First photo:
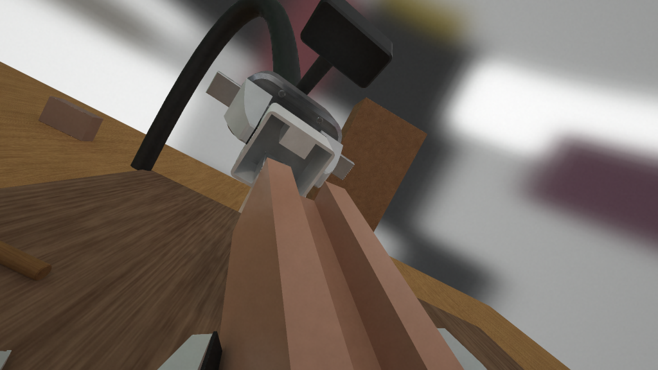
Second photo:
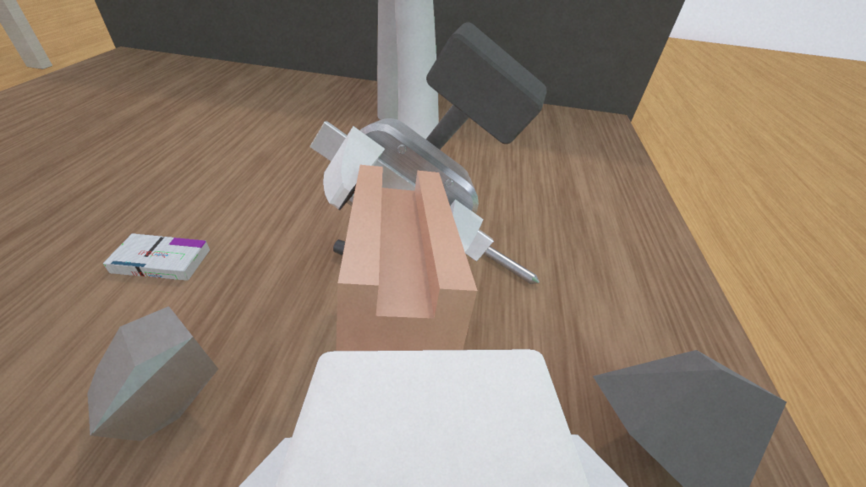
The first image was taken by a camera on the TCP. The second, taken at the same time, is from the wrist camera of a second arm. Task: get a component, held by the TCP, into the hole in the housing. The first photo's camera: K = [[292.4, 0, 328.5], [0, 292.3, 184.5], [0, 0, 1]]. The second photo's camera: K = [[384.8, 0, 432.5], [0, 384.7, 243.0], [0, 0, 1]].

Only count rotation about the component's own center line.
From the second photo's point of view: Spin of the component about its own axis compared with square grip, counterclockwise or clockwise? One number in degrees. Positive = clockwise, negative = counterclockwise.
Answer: -28
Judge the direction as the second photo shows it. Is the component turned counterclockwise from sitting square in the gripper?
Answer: Yes
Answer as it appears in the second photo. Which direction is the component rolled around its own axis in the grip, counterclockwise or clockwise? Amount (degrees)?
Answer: Counterclockwise, 28°
